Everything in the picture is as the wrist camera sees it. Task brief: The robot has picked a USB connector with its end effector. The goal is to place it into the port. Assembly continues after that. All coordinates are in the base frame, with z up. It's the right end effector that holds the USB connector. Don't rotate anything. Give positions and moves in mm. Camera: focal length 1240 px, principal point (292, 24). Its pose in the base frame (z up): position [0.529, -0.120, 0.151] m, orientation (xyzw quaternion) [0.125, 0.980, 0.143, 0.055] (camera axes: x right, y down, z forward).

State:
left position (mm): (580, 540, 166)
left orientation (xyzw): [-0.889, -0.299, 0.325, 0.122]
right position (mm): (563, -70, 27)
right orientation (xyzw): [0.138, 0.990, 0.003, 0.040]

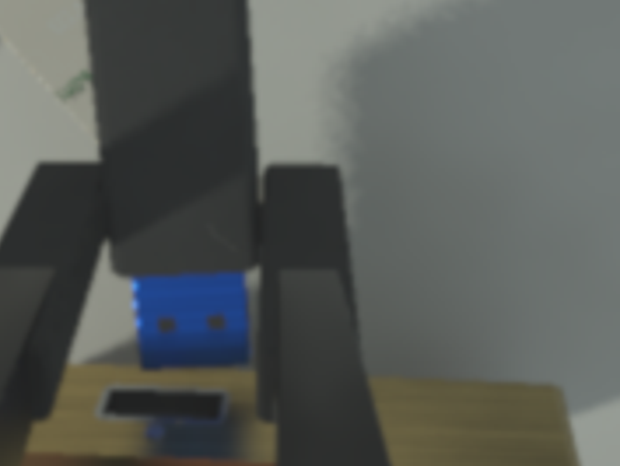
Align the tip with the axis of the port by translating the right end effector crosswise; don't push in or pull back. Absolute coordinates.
(566, -71, 31)
